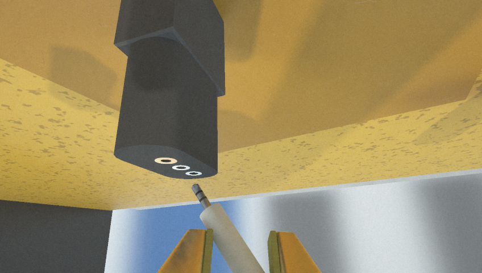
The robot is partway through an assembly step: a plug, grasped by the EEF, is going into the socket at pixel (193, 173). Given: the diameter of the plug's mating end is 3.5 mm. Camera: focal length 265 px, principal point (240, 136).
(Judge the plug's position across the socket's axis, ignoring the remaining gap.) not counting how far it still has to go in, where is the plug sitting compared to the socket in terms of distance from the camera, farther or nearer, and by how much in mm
farther, 4.7 mm
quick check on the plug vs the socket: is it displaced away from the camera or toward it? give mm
away from the camera, 4.7 mm
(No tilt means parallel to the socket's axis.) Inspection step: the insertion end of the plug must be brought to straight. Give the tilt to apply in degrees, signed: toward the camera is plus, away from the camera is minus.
19°
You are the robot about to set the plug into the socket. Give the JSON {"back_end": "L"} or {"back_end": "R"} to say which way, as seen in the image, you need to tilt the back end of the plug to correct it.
{"back_end": "L"}
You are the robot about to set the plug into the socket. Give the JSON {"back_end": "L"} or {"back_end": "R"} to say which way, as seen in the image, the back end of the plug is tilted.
{"back_end": "R"}
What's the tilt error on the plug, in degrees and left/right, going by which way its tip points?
29° left
